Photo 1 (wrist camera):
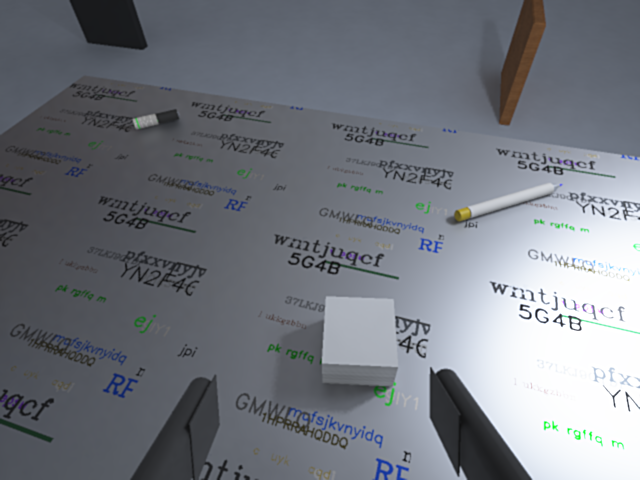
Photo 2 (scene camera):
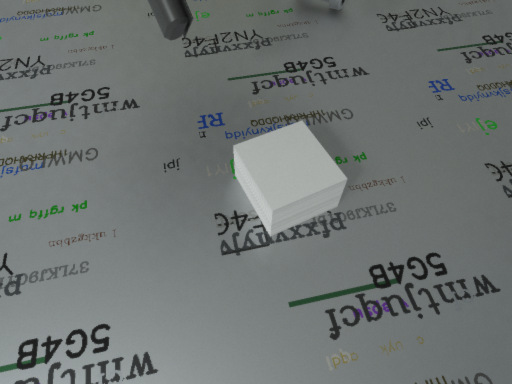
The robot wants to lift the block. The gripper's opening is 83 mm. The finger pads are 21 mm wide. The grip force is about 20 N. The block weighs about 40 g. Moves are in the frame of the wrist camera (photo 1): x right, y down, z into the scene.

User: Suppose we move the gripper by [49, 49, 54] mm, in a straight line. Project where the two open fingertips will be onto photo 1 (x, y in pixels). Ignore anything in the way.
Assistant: [338, 453] and [496, 447]

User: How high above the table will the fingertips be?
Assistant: -1 mm

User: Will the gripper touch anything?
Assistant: Yes

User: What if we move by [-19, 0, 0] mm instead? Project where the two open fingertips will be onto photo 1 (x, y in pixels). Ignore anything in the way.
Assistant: [169, 399] and [381, 392]

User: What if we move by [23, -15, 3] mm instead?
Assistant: [277, 359] and [485, 352]
